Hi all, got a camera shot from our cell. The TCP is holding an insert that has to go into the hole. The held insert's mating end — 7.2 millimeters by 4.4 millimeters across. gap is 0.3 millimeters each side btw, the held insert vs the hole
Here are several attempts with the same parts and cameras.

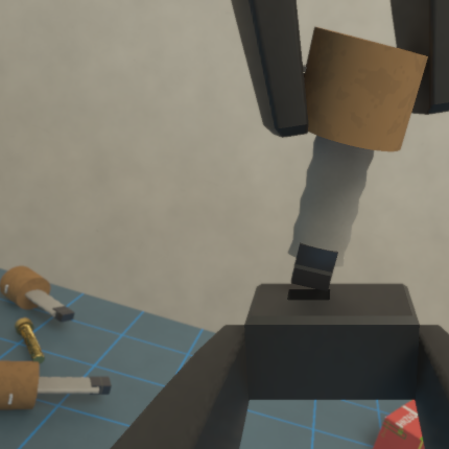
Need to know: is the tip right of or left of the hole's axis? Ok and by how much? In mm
Right, 0.1 mm
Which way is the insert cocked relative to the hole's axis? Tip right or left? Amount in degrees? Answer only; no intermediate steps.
Left, 13.8°
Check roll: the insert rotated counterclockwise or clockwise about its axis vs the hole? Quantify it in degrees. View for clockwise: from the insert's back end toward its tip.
Clockwise, 0.4°
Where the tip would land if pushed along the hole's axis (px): (309, 289)
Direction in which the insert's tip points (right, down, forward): [-0.24, 0.90, 0.36]

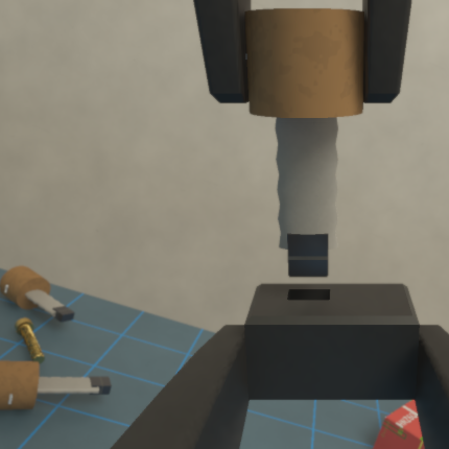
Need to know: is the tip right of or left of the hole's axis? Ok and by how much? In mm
0.0 mm
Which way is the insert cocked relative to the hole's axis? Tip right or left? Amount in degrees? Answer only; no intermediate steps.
0.0°
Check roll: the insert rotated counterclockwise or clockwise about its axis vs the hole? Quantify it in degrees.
0.0°
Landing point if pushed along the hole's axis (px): (309, 294)
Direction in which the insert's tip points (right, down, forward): [0.00, 0.94, 0.33]

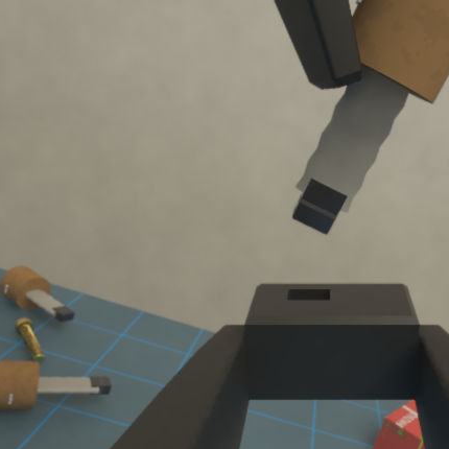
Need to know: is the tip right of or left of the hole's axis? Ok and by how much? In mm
Right, 0.2 mm
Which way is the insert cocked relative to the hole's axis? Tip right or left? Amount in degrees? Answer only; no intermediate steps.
Left, 27.2°
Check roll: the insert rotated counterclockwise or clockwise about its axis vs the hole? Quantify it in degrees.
Counterclockwise, 1.6°
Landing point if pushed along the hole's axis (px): (310, 288)
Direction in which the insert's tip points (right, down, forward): [-0.46, 0.85, 0.25]

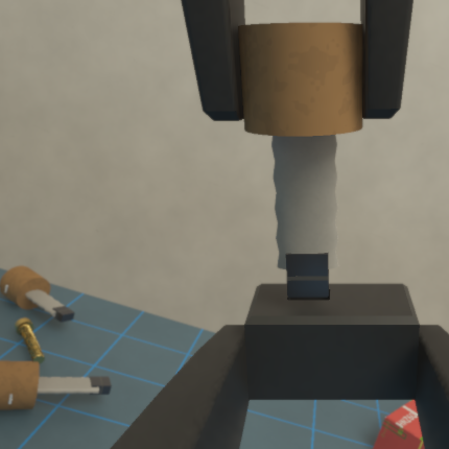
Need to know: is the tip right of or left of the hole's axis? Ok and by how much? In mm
Left, 0.1 mm
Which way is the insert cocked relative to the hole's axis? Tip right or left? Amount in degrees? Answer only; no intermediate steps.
Right, 0.8°
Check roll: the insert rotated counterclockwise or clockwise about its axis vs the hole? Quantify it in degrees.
0.0°
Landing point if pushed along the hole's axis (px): (308, 304)
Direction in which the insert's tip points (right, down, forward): [0.01, 0.94, 0.33]

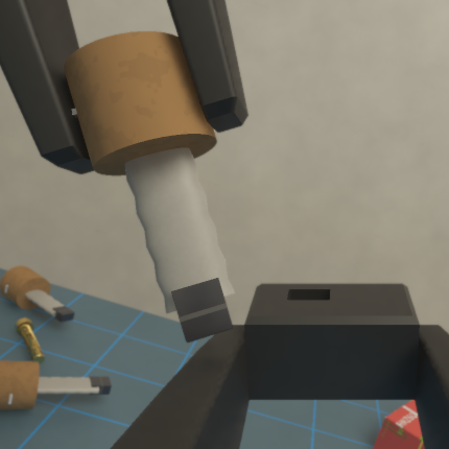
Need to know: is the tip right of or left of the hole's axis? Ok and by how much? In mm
Left, 16.7 mm
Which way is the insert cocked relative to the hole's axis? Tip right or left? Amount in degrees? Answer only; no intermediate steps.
Right, 14.1°
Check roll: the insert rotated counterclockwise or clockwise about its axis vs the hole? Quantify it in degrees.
Counterclockwise, 15.0°
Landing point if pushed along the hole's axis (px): (211, 344)
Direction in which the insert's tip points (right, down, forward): [0.29, 0.96, -0.02]

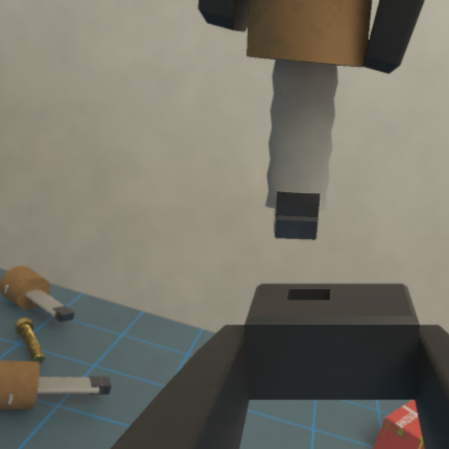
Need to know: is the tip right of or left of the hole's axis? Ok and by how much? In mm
Left, 2.4 mm
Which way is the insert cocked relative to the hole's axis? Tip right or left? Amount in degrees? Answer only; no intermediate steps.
Left, 5.0°
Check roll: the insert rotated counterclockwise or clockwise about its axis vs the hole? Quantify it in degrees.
Counterclockwise, 8.6°
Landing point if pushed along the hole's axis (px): (296, 301)
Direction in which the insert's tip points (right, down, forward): [-0.09, 0.95, 0.30]

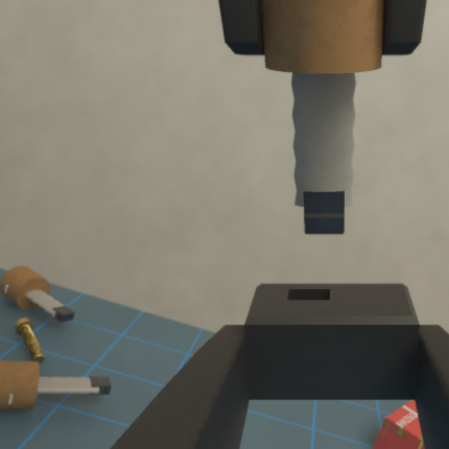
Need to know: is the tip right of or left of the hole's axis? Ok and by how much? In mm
Right, 3.0 mm
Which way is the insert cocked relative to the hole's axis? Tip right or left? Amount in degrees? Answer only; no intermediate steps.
Right, 0.2°
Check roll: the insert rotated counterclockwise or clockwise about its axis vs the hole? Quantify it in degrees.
0.0°
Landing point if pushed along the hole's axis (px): (324, 288)
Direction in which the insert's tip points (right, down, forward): [0.00, 0.91, 0.41]

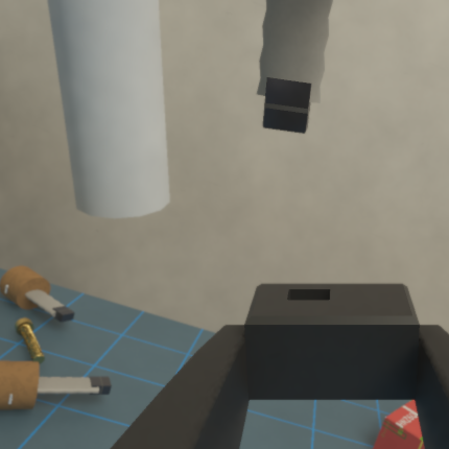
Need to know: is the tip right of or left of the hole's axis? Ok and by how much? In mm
Left, 3.6 mm
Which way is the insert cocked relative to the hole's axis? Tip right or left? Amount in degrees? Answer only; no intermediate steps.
Left, 7.6°
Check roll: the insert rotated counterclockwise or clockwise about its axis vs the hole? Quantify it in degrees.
Clockwise, 1.6°
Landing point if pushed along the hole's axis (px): (289, 295)
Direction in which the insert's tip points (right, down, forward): [-0.13, 0.94, 0.32]
